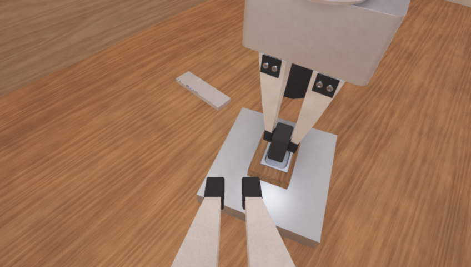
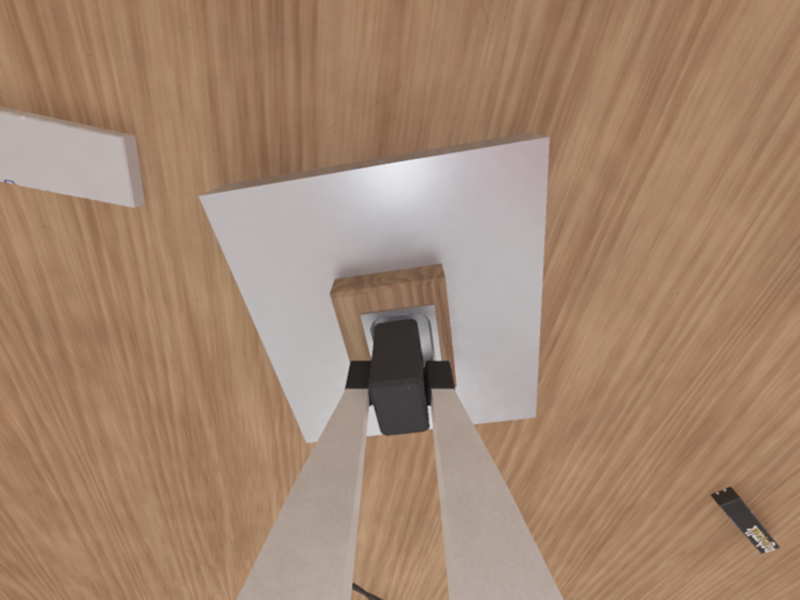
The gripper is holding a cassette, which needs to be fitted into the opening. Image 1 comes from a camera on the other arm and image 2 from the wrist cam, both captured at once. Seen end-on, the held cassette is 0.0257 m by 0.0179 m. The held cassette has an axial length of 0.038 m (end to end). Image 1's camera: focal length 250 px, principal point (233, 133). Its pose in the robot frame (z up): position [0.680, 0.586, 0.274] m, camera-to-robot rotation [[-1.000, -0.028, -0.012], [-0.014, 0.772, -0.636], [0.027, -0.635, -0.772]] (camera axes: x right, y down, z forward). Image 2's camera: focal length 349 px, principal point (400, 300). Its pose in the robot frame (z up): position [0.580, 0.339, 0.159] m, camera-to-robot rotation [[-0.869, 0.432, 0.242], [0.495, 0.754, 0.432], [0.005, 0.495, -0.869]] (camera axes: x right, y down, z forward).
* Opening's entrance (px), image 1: (278, 154)
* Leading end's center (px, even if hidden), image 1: (277, 152)
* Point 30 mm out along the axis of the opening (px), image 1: (282, 138)
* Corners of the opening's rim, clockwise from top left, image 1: (272, 141), (291, 147), (284, 168), (264, 161)
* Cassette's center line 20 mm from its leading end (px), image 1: (280, 142)
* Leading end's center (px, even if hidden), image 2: (399, 343)
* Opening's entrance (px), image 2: (404, 347)
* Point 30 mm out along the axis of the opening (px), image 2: (405, 398)
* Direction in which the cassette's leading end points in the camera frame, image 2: [0.00, -0.49, 0.87]
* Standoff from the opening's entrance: 0.2 mm
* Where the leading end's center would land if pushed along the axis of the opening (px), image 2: (399, 343)
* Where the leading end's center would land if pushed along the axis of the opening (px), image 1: (277, 152)
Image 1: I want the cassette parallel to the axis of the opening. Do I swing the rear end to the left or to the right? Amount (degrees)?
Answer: 0°
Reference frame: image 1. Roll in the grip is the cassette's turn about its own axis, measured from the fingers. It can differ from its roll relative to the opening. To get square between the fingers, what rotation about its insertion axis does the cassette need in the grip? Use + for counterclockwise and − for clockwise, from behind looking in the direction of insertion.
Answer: -9°
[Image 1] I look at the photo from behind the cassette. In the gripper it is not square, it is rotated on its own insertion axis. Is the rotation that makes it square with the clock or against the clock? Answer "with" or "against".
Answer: with
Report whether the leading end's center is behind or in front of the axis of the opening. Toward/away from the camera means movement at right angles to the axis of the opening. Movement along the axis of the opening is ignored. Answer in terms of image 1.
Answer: Behind
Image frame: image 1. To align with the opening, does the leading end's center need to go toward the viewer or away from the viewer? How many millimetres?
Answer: Toward, 2.3 mm
